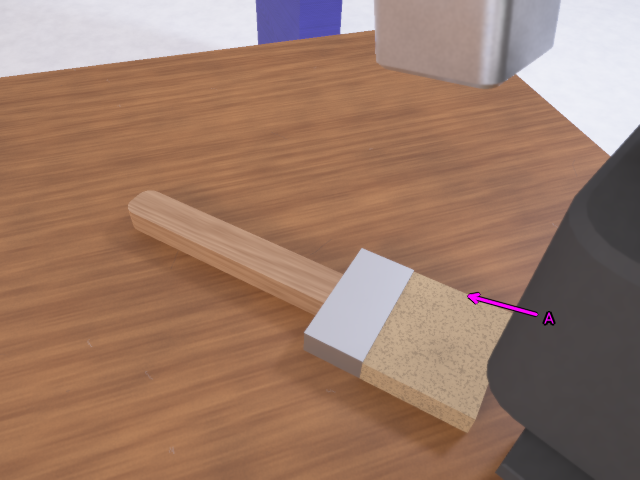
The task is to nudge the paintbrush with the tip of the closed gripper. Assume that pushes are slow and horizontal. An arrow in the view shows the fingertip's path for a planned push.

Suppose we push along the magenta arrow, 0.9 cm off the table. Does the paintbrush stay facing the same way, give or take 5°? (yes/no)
yes
